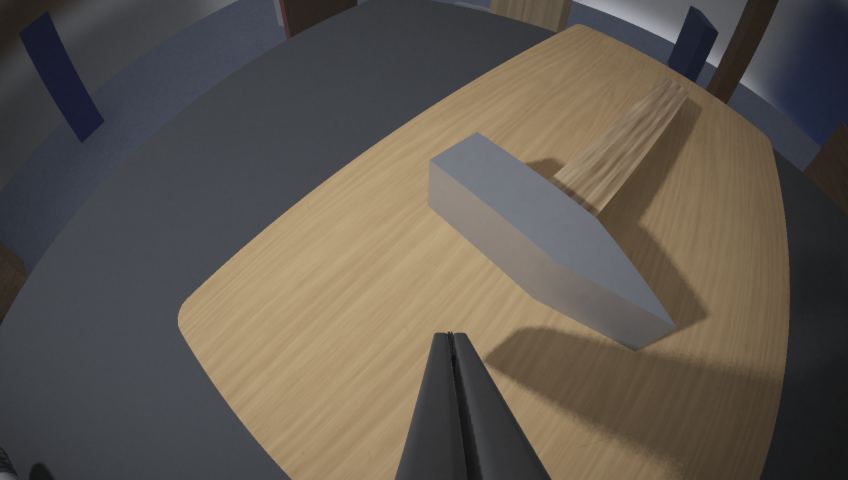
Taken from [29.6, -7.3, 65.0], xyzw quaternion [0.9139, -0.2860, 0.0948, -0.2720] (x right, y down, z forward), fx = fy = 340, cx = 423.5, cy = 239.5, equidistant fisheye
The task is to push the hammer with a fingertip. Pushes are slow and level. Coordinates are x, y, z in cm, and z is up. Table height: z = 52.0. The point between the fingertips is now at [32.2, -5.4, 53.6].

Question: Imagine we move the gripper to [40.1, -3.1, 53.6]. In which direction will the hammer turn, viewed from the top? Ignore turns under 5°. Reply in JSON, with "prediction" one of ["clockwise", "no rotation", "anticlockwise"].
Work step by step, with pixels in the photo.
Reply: The push goes from [448, 348] to [554, 205].
In the photo, it goes mostly up.
The center of mass is at [549, 214].
The push's line passes through the center of mass.
Pushing up, through the center of mass, slides it with almost no turn.
Answer: {"prediction": "no rotation"}
